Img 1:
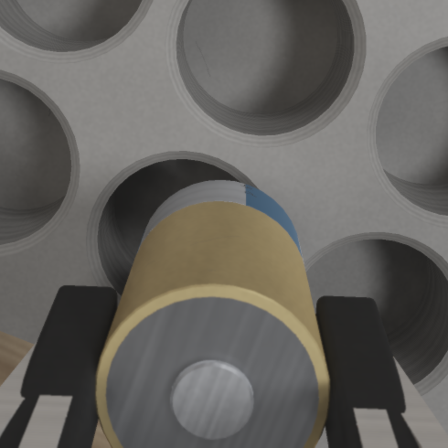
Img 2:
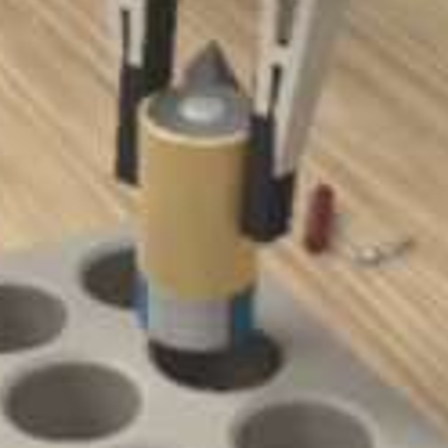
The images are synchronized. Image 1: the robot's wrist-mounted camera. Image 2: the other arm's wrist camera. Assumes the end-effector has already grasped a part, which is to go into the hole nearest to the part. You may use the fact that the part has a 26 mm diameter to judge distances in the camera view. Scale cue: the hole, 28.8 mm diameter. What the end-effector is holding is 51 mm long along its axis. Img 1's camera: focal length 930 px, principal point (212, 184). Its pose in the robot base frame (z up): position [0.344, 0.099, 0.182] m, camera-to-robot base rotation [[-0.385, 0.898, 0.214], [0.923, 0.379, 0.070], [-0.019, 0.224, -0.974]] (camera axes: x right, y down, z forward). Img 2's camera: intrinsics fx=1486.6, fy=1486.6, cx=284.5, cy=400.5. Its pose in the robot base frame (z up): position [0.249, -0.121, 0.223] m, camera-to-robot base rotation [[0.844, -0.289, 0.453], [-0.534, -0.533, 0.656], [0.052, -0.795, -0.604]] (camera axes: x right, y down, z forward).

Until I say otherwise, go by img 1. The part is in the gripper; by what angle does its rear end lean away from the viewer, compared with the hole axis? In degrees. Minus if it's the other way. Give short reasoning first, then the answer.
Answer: If it were straight, the part would be seen about 17° from end-on
It's seen about 18° from end-on
Its rear end leans 18 - 17 = 1° away from the viewer, so its tip points toward the viewer
=> 1
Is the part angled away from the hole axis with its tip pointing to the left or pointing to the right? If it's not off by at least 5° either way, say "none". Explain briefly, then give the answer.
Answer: Tip at (220, 257)
50 mm back along its center line: (212, 397)
If it were straight, that would be at (215, 394)
The difference has a component of 3.5 px to the left
At about 9.12 px/mm, that's 3.5 / 9.12 = 0.4 mm
Its rear end leans asin(0.4 / 50) = 0° that way
=> none
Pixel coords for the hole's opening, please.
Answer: (181, 245)
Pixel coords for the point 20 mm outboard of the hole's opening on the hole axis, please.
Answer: (174, 284)
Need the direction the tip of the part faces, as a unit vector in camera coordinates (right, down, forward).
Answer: [0.03, -0.23, 0.97]
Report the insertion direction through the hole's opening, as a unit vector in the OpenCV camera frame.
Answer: [0.02, -0.22, 0.97]
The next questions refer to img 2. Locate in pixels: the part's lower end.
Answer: (196, 317)
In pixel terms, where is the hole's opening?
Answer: (218, 349)
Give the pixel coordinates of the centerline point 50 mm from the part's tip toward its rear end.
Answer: (203, 111)
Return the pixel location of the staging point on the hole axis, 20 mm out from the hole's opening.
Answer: (221, 273)
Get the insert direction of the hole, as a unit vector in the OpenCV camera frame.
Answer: [-0.05, 0.80, 0.60]
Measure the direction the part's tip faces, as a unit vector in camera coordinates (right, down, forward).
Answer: [-0.06, 0.79, 0.60]
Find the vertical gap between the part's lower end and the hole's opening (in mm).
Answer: 5.4 mm
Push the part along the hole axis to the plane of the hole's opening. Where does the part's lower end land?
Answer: (196, 337)
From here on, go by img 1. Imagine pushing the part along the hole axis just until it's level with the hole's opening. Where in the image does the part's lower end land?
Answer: (220, 247)
